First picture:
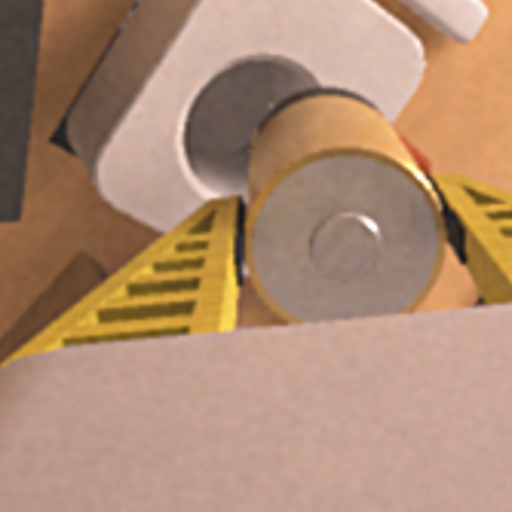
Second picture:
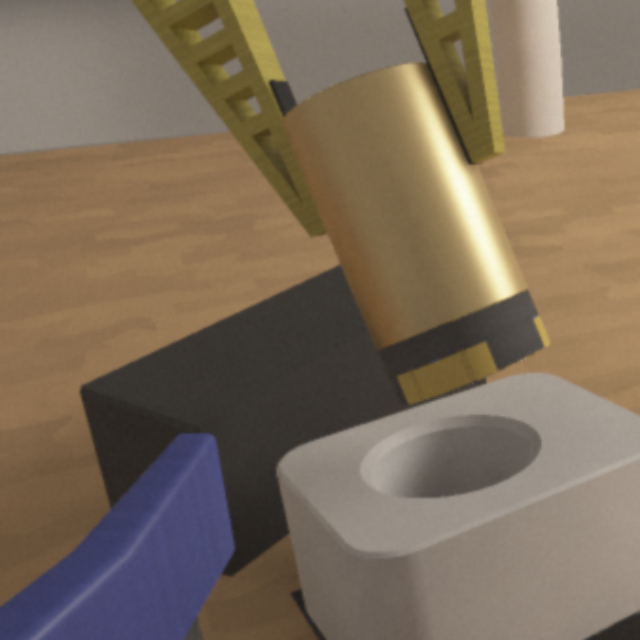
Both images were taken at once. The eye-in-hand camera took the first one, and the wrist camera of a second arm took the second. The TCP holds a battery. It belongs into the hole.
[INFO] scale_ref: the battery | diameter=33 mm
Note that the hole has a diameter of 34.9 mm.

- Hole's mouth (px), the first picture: (256, 135)
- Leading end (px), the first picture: (323, 160)
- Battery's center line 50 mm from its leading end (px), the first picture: (340, 226)
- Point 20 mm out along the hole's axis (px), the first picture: (287, 162)
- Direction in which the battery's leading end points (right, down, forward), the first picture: [0.01, -0.31, 0.95]
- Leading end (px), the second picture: (476, 374)
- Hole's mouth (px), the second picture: (451, 452)
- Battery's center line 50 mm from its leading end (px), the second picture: (381, 147)
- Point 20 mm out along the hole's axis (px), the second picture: (438, 366)
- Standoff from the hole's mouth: 18.9 mm
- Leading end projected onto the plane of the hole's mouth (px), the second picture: (488, 457)
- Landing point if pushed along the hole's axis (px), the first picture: (292, 134)

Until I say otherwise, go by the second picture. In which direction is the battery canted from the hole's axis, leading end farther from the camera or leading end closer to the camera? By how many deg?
Closer, 16 degrees

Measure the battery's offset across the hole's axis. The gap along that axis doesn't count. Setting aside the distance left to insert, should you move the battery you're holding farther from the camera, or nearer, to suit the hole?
Farther

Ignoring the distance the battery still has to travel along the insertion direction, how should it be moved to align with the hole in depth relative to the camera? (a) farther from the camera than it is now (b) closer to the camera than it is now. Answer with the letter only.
a

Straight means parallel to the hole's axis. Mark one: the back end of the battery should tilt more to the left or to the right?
right

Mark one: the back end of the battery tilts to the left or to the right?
left

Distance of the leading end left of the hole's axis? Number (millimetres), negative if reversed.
-7.4

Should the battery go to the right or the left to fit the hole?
It should go to the left.
